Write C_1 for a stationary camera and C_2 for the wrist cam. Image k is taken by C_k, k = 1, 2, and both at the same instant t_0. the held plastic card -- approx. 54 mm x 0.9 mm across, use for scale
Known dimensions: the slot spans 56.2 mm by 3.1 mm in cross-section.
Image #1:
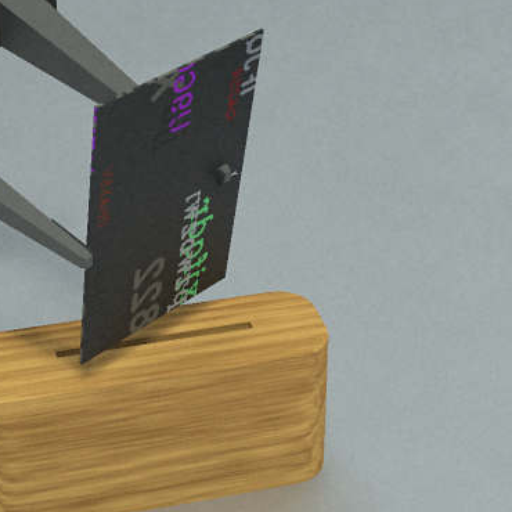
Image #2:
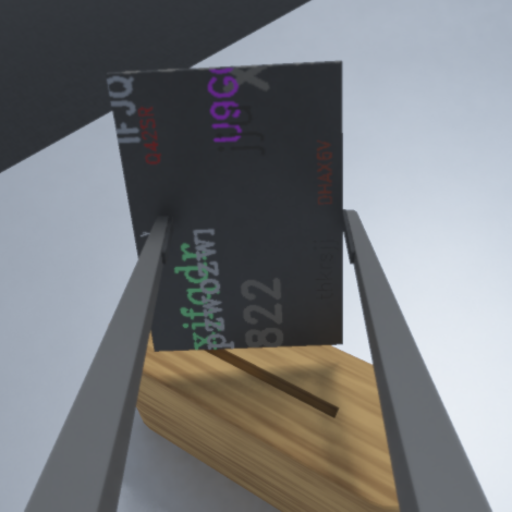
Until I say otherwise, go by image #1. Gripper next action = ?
Tilt the held plastic card's top 6° left and 12° away from the camera, pivoting on its leading end. Twist it 31° clockwise, as seen from its top. Move the held plastic card 1.6 mm away from the camera. Then guide it straight in.
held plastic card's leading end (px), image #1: (155, 319)
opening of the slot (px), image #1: (155, 339)
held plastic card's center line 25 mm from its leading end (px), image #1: (162, 253)
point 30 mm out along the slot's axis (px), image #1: (151, 249)
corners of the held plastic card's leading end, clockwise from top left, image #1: (83, 361), (219, 278), (221, 280), (85, 363)
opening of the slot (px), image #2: (248, 367)
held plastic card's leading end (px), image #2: (248, 347)
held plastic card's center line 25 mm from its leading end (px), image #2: (242, 278)
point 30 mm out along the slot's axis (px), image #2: (235, 307)
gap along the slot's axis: 8.2 mm
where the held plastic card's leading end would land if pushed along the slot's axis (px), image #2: (251, 362)
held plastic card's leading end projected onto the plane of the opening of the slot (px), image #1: (156, 342)
